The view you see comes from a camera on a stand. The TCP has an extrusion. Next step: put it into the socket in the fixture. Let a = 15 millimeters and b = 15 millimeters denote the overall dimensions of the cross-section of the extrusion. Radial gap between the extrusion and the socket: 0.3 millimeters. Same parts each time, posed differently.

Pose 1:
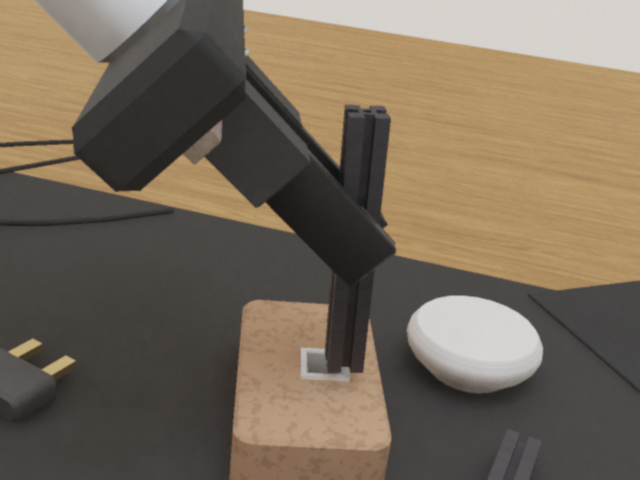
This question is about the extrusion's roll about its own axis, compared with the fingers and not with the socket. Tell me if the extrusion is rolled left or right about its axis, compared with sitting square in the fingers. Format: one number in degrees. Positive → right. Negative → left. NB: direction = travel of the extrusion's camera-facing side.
0
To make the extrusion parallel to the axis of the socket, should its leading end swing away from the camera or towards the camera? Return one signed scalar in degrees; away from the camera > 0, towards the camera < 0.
-1
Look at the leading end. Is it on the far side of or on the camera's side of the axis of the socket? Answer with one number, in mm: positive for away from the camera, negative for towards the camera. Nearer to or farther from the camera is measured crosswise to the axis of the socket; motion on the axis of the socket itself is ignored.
-4.8
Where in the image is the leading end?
(343, 362)
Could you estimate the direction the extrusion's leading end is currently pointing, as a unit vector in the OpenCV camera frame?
[-0.06, 0.89, 0.45]

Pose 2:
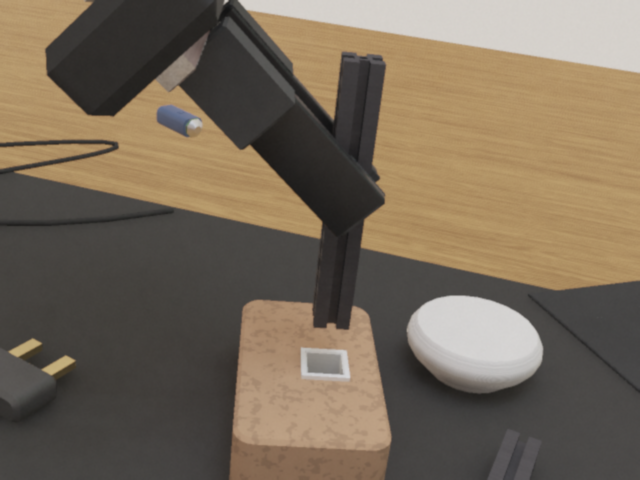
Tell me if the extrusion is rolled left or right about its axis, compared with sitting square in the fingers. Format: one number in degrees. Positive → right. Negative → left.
0
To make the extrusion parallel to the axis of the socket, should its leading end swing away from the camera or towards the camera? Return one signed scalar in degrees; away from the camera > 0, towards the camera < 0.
0
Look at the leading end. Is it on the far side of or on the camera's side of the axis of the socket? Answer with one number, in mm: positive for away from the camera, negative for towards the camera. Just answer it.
0.0
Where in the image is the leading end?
(330, 319)
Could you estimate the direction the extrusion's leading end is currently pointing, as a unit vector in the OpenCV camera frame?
[-0.10, 0.89, 0.44]

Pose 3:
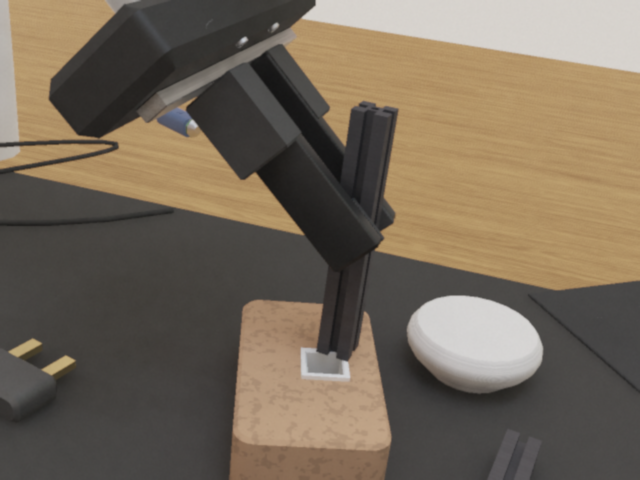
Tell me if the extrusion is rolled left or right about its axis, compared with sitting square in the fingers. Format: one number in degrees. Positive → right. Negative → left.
-4
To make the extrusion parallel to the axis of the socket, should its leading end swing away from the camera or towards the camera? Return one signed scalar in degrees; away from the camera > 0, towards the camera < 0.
+1
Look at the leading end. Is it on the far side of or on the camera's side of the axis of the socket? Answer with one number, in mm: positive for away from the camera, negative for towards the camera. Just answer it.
+11.4
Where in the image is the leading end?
(337, 348)
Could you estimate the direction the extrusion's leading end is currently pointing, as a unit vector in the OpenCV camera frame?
[-0.12, 0.89, 0.43]

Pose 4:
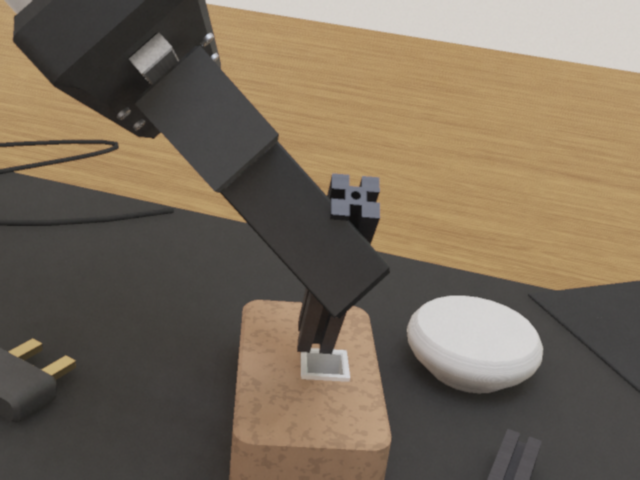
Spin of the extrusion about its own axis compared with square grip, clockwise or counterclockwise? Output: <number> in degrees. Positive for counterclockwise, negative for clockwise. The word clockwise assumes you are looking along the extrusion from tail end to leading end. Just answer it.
+1
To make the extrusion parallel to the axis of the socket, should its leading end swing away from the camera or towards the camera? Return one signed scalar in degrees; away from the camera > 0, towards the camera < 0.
-34
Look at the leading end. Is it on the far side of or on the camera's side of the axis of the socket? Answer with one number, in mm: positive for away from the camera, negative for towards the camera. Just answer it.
-0.5
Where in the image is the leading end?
(315, 336)
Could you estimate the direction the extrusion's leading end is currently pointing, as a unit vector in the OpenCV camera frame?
[-0.12, 0.49, 0.86]

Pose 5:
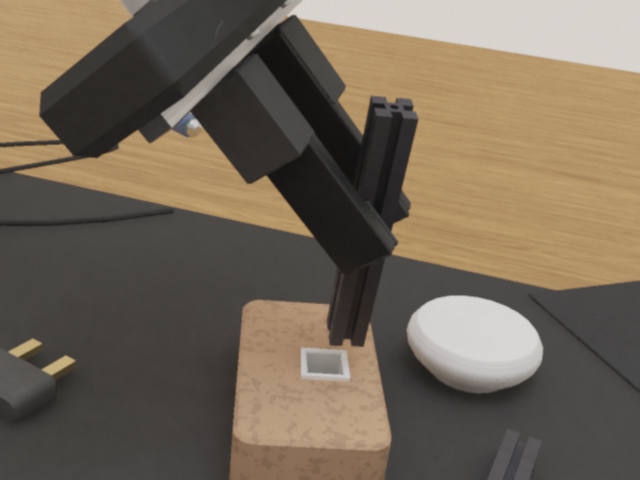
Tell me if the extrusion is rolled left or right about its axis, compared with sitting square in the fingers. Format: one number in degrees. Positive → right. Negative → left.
+22
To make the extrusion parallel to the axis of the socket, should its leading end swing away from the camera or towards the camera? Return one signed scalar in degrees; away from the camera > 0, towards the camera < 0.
-11
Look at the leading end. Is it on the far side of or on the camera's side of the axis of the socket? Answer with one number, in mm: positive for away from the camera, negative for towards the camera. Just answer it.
+7.1
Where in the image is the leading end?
(344, 334)
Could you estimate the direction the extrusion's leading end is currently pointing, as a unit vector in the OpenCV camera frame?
[-0.14, 0.79, 0.60]

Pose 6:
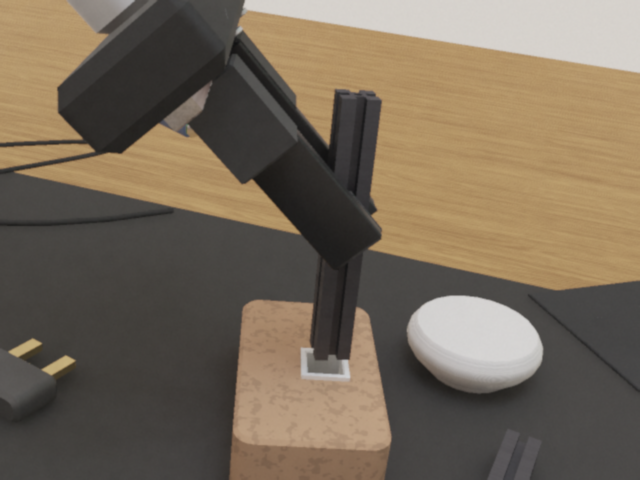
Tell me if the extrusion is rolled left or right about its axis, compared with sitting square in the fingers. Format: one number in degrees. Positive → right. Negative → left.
+7
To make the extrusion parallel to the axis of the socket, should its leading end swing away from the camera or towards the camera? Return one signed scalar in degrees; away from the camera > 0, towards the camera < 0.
+3
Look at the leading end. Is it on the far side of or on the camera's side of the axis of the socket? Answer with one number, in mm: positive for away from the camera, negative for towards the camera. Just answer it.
-2.3
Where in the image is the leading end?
(329, 350)
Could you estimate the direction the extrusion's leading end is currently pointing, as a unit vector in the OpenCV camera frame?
[-0.09, 0.91, 0.40]

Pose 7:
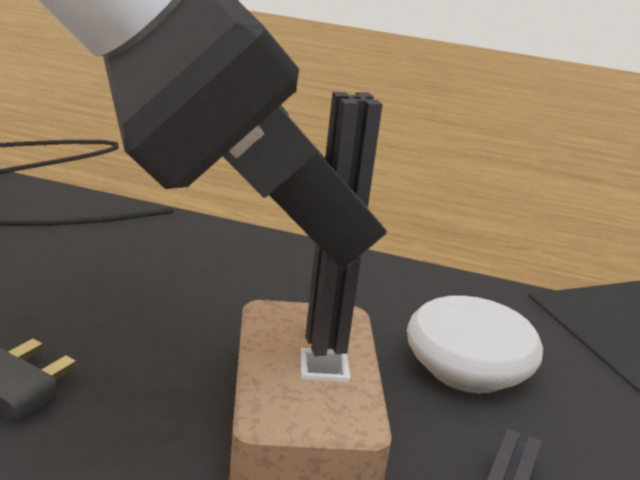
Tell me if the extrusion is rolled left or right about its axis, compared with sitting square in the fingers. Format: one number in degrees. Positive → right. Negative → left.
0
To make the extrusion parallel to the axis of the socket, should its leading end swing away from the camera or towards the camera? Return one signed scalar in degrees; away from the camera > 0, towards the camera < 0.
0
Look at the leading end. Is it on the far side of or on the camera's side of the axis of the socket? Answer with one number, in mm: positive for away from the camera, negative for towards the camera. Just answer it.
+4.2
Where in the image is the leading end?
(325, 345)
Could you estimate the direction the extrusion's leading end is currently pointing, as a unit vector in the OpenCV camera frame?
[-0.10, 0.89, 0.44]
